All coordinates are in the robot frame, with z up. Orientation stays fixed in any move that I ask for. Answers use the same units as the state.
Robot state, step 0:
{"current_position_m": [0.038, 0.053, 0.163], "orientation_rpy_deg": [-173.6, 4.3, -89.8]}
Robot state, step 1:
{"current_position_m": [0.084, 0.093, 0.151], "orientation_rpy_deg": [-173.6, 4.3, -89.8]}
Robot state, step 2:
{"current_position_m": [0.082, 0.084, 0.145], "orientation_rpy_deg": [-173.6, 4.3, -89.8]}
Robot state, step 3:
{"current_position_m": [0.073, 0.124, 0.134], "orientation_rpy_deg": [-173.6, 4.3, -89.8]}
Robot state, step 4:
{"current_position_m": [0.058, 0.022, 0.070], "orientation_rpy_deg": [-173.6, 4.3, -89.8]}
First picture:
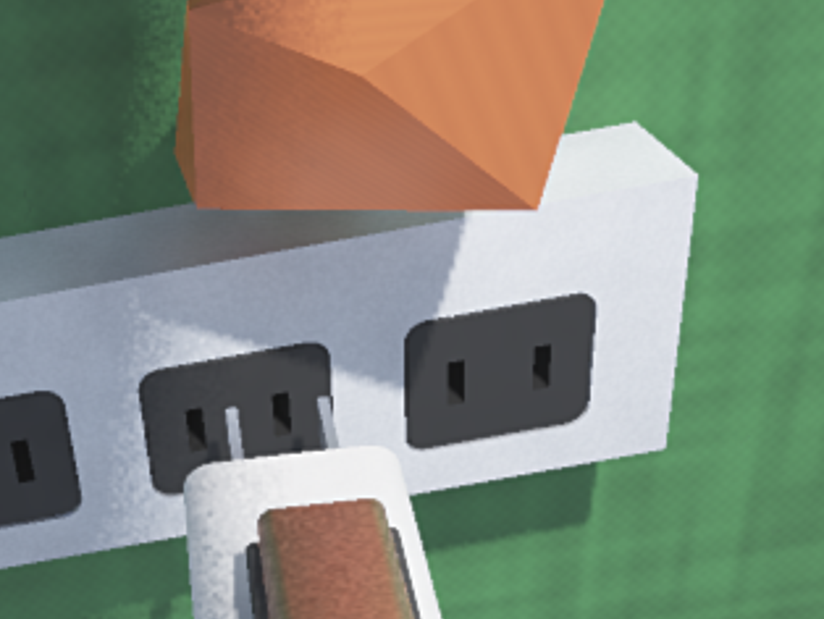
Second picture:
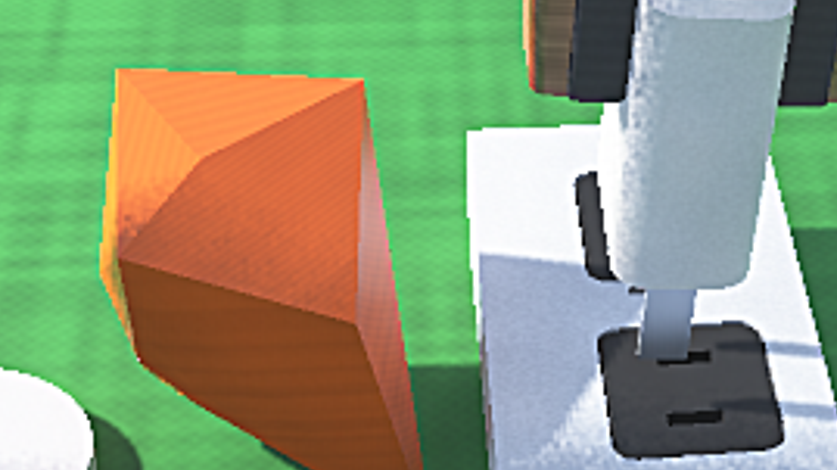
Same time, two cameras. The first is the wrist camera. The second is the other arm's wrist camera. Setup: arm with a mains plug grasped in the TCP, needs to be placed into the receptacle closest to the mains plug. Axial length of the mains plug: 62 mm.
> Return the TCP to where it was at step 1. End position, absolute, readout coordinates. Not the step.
[0.084, 0.093, 0.151]
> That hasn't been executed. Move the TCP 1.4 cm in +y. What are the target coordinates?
[0.058, 0.036, 0.070]
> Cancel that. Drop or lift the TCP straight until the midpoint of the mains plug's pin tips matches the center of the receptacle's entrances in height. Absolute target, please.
[0.058, 0.022, 0.063]
